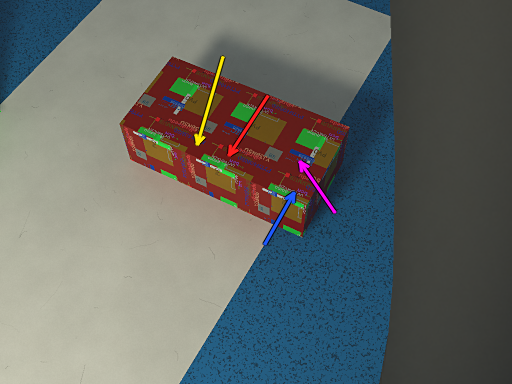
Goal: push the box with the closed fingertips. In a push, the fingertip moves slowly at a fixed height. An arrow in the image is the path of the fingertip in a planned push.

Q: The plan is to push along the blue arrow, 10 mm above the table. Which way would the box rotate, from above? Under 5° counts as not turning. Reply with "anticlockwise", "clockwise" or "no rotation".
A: anticlockwise
